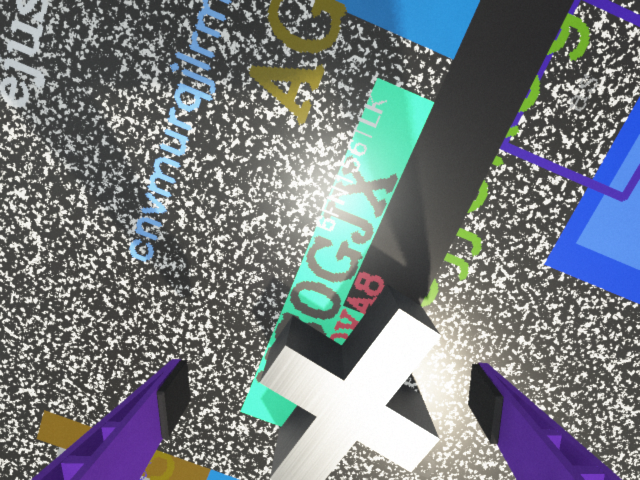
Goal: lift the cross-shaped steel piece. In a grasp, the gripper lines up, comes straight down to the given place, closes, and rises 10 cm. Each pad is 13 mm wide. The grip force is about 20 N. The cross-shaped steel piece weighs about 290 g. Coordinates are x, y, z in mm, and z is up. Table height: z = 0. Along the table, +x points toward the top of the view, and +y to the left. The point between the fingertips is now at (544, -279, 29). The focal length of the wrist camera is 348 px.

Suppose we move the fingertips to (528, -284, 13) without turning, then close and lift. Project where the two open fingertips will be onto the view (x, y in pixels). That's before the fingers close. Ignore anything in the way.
(228, 392) and (461, 396)

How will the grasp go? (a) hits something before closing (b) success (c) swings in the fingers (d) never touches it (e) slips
b
